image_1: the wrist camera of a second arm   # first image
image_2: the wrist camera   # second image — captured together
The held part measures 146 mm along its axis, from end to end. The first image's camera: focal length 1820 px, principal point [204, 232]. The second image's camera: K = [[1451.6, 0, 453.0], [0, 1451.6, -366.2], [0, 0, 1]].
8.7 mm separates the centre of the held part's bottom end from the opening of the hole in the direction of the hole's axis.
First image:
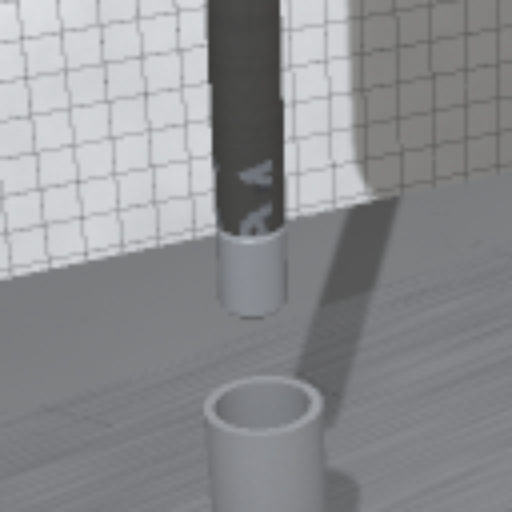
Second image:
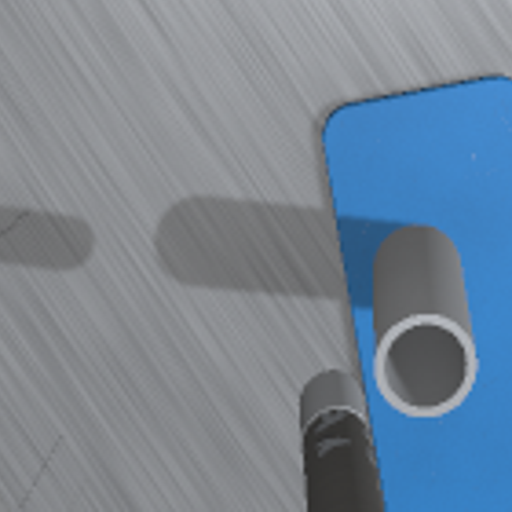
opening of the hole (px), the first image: [262, 404]
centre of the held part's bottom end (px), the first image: [253, 303]
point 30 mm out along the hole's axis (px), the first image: [249, 218]
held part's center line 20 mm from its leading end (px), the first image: [249, 188]
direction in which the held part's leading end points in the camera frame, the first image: [0.04, 0.88, 0.48]
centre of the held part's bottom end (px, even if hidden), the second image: [330, 400]
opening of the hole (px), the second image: [425, 365]
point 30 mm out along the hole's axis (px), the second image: [434, 461]
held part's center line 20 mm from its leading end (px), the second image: [338, 461]
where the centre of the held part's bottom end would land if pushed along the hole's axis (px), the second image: [331, 374]
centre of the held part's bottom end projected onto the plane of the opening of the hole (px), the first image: [257, 353]

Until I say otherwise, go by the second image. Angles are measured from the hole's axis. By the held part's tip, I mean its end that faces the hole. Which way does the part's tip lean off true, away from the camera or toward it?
Away

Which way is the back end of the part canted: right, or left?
It's canted right.

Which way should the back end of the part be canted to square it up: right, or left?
It should be canted left.

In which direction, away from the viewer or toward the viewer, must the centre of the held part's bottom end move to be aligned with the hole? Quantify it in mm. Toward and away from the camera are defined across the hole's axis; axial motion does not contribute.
0.6 mm toward

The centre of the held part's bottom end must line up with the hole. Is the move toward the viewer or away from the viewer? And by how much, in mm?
0.6 mm toward

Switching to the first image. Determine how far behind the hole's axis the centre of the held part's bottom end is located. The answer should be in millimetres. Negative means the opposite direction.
16.1

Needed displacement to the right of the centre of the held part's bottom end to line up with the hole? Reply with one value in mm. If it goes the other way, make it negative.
0.3
